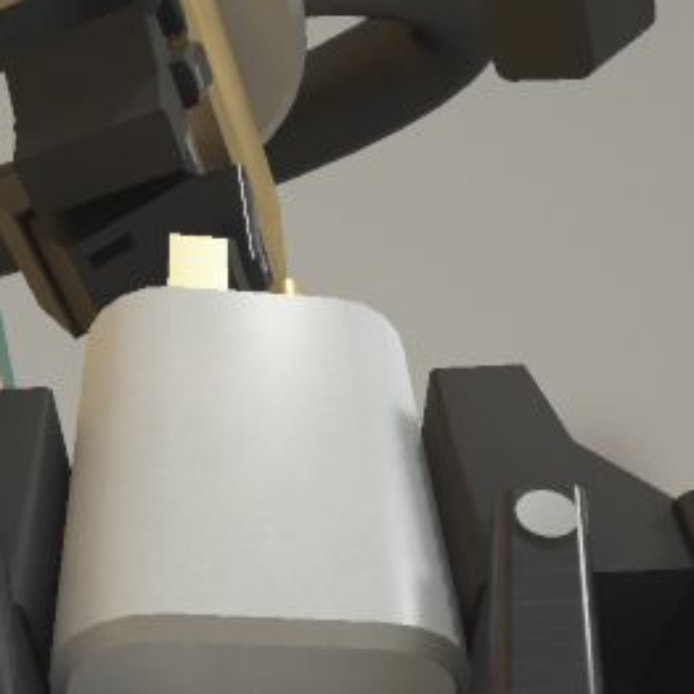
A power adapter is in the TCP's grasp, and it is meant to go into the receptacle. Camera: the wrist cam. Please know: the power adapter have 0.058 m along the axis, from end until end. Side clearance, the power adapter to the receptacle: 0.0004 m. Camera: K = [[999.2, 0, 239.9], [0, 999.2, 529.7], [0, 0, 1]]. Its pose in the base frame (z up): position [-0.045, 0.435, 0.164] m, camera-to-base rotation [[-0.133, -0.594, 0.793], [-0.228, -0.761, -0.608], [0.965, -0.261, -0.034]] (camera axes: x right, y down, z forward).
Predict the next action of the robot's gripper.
Tilt the power adapter's back end 25.0° to the right and 18.0° toward the top of the picture, pivoting on its tip. Turn it 23.0° anticlockwise, as seen from its back end. Move the power adapter 3.8 mm to the right and 6.9 mm toward the bottom of the picture. Then push it straight in.
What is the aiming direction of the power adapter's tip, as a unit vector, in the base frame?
[0.97, 0.19, 0.15]
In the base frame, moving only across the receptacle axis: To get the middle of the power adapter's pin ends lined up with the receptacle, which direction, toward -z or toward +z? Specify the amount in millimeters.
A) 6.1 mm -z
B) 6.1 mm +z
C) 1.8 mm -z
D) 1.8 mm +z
D
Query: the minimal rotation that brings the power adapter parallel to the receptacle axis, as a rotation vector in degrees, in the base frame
[-4, 29, -11]
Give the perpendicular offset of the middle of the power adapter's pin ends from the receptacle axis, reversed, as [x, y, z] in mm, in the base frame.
[0.7, -7.7, 1.8]
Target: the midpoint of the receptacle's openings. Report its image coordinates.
(158, 272)
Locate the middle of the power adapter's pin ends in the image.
(236, 290)
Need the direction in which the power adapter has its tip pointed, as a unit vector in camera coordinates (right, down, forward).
[-0.03, -0.76, 0.65]
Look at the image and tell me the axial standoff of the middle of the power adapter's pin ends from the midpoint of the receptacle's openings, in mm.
31.7 mm
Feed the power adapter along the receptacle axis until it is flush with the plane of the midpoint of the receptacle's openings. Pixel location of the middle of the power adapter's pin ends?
(131, 228)
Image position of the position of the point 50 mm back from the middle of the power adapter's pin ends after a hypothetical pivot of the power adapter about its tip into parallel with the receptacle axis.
(527, 463)
